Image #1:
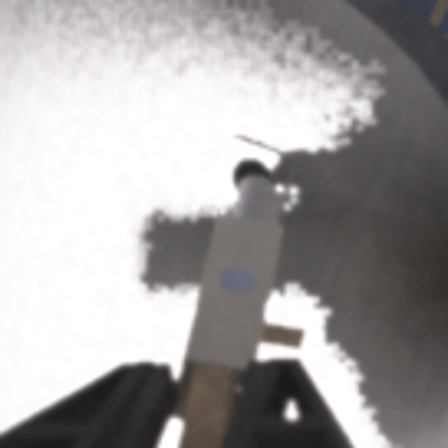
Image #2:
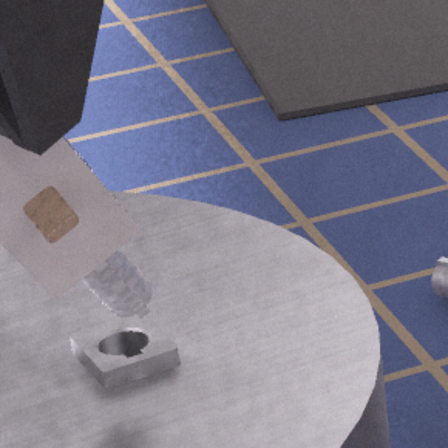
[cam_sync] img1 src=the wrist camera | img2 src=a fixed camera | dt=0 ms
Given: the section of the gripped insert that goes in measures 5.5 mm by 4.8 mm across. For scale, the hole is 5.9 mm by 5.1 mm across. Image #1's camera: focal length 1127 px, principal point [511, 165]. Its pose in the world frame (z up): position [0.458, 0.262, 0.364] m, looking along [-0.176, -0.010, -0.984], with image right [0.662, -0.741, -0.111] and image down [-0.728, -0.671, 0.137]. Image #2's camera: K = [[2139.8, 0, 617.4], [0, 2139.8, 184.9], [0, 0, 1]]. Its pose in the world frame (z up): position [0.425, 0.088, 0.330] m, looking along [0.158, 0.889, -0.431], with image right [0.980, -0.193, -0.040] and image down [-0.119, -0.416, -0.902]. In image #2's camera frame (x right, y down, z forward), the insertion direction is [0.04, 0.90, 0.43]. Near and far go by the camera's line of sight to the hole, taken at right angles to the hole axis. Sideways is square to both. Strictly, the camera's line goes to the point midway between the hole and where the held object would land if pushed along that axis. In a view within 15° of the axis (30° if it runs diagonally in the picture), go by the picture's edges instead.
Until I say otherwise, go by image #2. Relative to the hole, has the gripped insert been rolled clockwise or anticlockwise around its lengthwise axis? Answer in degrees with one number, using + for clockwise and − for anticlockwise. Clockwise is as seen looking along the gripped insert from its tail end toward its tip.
0
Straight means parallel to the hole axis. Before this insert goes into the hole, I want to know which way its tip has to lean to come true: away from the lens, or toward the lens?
Toward the lens
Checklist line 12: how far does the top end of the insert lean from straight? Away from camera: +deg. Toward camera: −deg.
-27°
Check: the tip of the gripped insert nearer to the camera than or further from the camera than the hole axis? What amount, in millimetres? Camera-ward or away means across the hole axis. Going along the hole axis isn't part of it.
Nearer, 2.7 mm
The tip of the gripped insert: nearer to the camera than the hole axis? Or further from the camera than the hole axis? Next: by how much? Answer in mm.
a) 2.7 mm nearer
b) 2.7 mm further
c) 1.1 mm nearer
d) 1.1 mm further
a
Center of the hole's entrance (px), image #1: [250, 177]
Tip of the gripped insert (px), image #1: [257, 189]
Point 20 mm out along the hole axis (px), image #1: [191, 203]
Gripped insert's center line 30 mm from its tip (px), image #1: [215, 380]
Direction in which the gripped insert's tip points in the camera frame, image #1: [-0.02, -0.65, 0.76]
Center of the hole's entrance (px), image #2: [123, 341]
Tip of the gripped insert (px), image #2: [131, 297]
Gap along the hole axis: 6.2 mm
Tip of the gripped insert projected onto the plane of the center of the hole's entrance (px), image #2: [139, 351]
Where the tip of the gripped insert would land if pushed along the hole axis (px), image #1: [273, 181]
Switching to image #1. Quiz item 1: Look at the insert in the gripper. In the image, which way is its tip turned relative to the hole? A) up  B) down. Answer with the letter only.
A
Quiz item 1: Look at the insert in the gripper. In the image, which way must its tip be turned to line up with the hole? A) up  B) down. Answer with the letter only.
B
